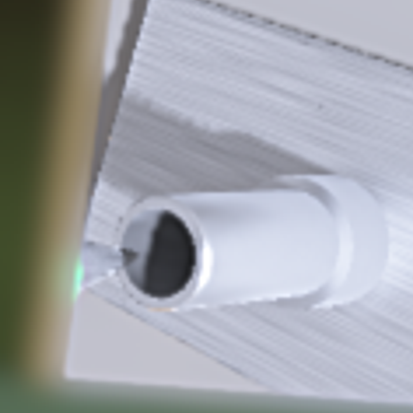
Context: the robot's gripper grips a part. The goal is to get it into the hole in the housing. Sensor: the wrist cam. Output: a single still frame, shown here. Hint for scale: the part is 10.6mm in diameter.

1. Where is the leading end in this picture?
[135, 255]

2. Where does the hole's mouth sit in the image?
[157, 253]

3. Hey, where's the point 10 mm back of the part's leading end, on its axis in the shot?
[94, 261]

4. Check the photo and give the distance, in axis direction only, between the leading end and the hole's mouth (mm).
4

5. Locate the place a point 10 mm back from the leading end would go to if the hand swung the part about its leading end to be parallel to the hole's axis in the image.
[85, 260]

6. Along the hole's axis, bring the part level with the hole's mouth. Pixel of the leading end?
[155, 254]

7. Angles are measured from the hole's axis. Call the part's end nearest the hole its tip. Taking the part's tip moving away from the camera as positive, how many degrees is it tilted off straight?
8°

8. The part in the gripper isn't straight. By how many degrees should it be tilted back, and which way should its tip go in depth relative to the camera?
8°, tip toward the camera

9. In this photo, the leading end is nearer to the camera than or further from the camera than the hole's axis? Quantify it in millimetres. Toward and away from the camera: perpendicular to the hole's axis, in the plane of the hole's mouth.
0 mm
